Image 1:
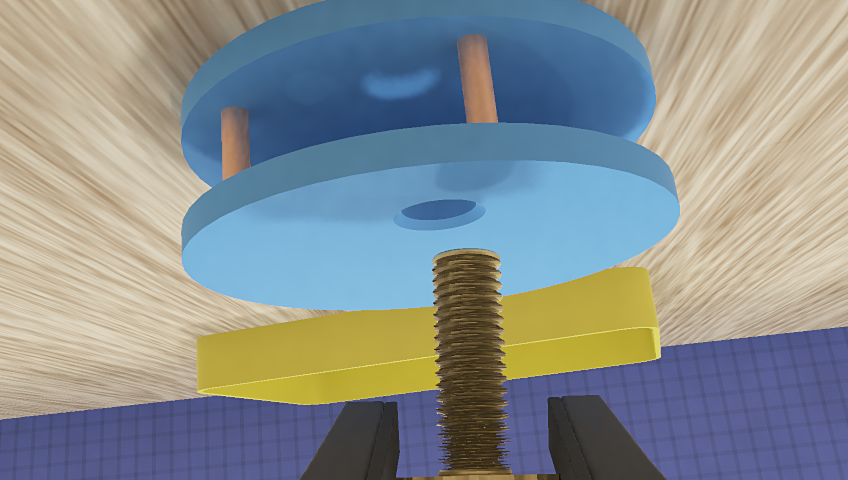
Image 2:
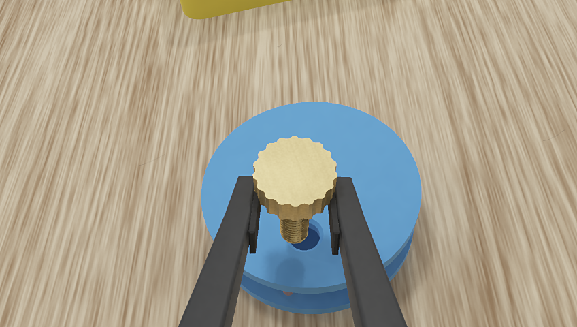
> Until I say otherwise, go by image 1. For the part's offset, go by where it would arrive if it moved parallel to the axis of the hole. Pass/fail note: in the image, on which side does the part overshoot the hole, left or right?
Right

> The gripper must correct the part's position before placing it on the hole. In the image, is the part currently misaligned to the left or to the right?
To the right

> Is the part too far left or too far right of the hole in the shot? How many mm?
Right, 4 mm

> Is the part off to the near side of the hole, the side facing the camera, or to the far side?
near

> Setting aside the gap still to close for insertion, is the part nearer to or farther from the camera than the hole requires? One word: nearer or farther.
nearer

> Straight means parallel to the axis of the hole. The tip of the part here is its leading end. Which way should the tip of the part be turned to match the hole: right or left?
Left
